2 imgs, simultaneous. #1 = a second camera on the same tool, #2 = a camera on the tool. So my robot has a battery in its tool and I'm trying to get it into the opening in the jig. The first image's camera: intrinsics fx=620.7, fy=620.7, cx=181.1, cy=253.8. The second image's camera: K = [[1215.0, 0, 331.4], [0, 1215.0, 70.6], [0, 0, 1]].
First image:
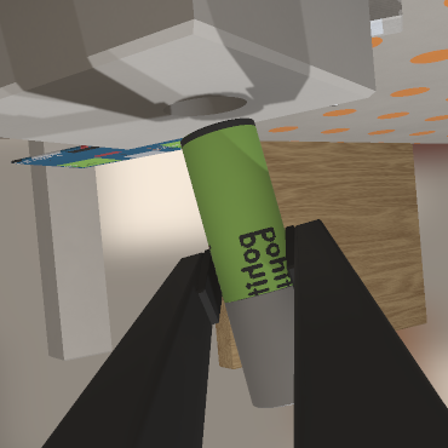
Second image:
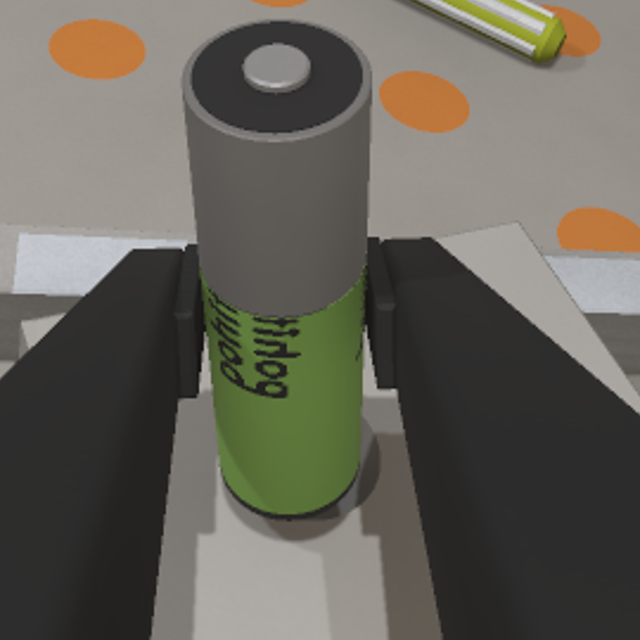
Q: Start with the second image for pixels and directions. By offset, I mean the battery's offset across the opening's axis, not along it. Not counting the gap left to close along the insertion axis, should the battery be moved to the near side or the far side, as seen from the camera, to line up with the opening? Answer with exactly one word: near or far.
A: far

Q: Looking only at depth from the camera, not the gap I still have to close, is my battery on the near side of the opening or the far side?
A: It's on the near side.

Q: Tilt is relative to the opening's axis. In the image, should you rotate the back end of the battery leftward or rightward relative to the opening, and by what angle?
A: Rightward, 10°

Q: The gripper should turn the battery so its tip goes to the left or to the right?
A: So the tip goes to the left.

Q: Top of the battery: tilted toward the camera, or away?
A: Toward

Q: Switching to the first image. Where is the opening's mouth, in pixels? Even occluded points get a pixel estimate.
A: [204, 107]

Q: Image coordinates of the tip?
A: [216, 131]

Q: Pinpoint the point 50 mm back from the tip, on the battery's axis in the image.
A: [273, 334]

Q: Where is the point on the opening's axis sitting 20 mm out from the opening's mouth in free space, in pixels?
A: [212, 187]

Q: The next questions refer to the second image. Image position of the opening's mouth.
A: [306, 450]

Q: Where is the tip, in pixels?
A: [290, 457]

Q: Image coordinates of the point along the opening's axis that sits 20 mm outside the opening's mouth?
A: [334, 361]

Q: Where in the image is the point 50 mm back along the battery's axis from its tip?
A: [280, 184]

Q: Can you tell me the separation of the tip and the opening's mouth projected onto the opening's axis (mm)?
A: 7.4 mm

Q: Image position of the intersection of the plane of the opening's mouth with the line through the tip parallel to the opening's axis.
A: [280, 489]

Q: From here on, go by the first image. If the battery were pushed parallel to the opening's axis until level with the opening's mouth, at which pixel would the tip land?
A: [213, 100]
